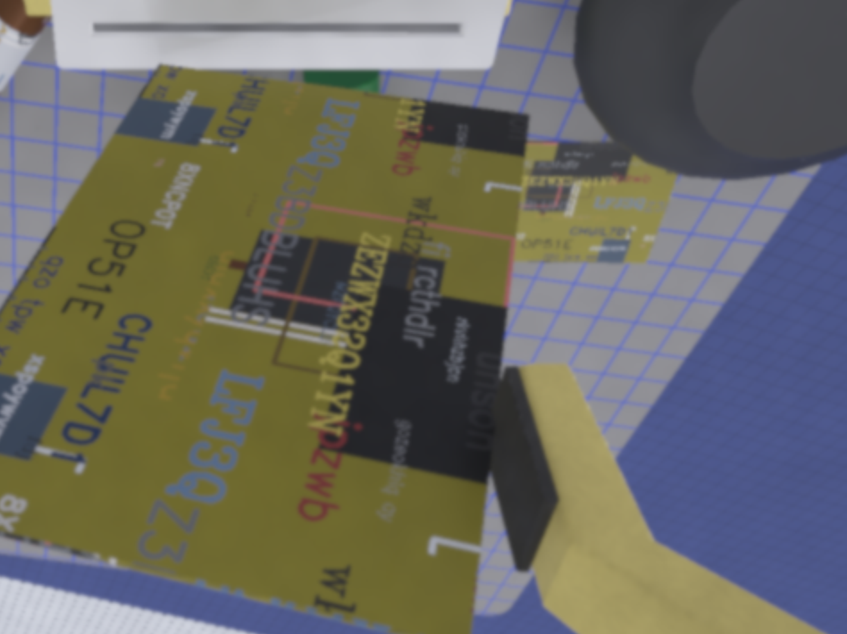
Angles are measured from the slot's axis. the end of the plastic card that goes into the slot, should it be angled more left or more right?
left
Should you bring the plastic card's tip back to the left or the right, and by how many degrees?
The left, 16°
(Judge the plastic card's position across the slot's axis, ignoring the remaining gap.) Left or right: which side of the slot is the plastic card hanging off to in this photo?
right
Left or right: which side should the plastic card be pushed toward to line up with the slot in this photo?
left
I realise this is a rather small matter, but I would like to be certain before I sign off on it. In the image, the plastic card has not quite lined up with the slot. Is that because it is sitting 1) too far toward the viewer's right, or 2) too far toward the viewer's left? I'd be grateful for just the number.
1
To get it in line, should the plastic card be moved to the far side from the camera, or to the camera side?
To the camera side, 6 mm.
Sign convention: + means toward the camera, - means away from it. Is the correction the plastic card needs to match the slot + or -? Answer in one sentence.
The correction is +.
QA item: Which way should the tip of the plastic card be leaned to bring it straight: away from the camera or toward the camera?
The tip should be leaned 6° toward the camera.
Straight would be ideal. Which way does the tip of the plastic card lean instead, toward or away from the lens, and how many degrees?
Away from the lens, 6°
